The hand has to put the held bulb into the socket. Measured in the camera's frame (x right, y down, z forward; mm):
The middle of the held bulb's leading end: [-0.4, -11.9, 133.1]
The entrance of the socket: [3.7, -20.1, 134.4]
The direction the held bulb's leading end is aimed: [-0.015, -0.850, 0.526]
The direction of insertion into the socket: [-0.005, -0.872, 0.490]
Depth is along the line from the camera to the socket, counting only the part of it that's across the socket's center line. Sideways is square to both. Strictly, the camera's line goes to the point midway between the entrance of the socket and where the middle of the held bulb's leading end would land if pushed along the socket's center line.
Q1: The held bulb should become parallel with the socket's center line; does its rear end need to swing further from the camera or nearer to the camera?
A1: Further
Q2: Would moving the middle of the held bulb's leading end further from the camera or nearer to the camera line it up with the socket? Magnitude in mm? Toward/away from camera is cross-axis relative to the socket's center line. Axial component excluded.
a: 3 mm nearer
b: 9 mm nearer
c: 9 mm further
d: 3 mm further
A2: a
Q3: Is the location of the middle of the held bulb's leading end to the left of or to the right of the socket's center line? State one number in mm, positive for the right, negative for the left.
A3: -4
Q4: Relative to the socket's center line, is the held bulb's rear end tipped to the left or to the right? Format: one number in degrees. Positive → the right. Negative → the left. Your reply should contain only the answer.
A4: +1
